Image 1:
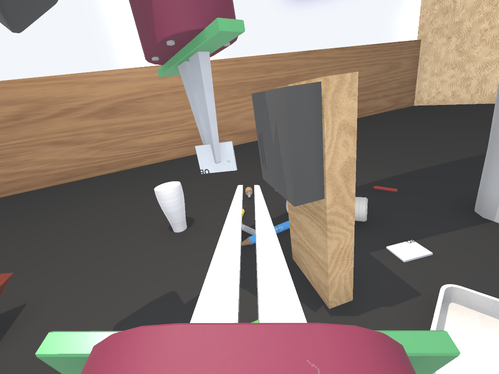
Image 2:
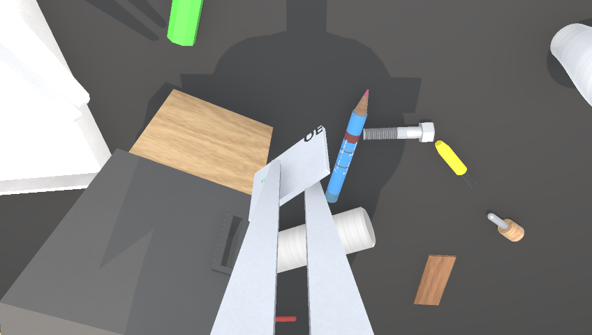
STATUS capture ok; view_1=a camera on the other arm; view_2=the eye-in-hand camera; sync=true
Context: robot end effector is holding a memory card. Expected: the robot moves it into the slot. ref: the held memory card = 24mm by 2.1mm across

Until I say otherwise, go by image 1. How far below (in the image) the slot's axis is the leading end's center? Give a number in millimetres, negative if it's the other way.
0
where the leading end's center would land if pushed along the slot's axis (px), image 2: [233, 239]
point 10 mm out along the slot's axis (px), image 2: [240, 222]
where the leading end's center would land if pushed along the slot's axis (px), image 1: [261, 150]
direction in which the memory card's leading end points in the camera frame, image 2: [-0.75, 0.53, 0.40]
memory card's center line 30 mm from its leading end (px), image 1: [200, 159]

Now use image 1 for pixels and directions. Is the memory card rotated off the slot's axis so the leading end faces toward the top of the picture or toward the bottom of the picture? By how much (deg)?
down, 4.7°

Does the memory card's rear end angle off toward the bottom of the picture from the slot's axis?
no

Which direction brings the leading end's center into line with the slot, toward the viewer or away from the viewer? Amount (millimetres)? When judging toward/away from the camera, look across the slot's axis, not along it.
0 mm
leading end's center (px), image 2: [253, 197]
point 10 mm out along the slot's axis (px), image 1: [249, 152]
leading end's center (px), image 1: [234, 155]

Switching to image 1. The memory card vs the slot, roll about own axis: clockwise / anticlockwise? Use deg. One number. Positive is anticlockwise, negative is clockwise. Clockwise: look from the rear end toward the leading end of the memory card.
+3.3
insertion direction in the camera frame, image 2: [-0.39, 0.74, 0.55]
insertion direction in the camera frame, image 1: [0.95, -0.23, 0.20]

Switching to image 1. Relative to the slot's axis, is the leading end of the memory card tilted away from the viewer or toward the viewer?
toward

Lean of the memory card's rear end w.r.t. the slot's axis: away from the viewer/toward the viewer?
away
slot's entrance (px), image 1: [261, 150]
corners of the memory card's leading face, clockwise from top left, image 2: [254, 173], [258, 177], [252, 224], [247, 220]
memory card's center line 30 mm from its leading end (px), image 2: [320, 150]
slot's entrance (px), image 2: [232, 239]
